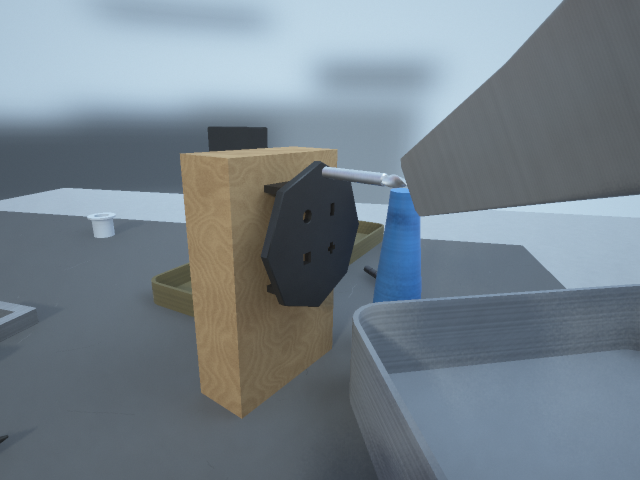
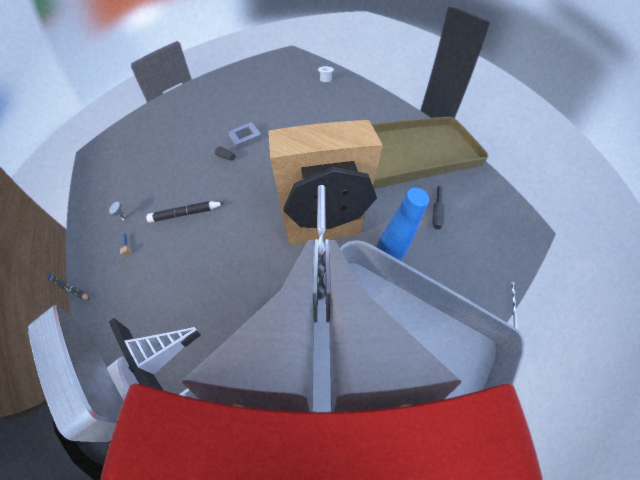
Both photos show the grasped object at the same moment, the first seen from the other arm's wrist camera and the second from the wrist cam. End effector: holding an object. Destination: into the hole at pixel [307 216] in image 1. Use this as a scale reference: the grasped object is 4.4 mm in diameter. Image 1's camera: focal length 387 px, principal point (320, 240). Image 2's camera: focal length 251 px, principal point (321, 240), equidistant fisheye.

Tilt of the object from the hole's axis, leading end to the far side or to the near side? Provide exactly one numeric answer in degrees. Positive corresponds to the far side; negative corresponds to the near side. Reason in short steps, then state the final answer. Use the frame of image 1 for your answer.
If it were straight, the object would be seen about 55° from end-on
It's seen about 44° from end-on
Its rear end leans 55 - 44 = 11° to the near side, so its leading end points to the far side
So: 11

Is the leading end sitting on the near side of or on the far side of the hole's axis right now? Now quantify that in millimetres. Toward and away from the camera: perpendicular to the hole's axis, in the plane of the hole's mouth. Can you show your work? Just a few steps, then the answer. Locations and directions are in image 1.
Image 1: leading end at (325, 172), hole at (307, 216)
Image 2: leading end at (321, 186), hole at (318, 196)
Let g be the gap along the axis, d the offset away from image 1's camera, and s the offset downward in image 1
s ≈ -18.4 mm
In image 1 it looks 3.5 mm out along the axis: 0.8 g + 0.6 d + 0.04 s = 3.5
In image 2 it looks 2.7 mm across the axis (right is positive): 0.94 d - 0.35 s = 2.7
Solving: g = 8.3 mm, d = -4.0 mm
So: near side, 4.0 mm

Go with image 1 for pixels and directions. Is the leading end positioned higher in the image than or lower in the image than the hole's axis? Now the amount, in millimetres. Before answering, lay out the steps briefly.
Leading end at (325, 172), hole at (307, 216)
Gap along the axis ≈ 8.3 mm
Pushed straight in, it lands at (308, 170)
Its miss has a component of 45.7 px toward the top of the picture
Scale that way ≈ 2.48 px/mm
Offset = 45.7 / 2.48 = 18.4 mm
So: higher, 18.4 mm
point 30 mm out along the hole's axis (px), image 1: (371, 228)
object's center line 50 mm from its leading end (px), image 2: (321, 269)
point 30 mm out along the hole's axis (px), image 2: (327, 236)
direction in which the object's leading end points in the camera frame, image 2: [0.00, -0.88, 0.48]
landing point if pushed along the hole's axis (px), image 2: (318, 176)
